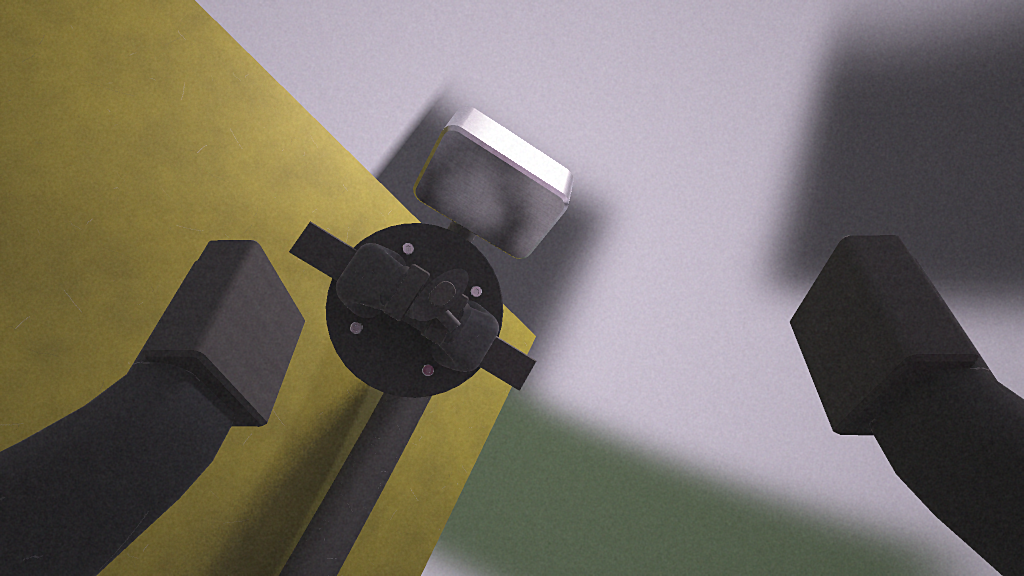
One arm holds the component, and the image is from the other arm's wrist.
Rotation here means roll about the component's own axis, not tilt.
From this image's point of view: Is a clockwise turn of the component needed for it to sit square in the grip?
no

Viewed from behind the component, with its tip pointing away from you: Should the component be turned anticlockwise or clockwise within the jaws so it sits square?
clockwise

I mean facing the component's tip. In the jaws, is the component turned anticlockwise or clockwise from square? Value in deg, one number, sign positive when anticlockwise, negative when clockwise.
-15
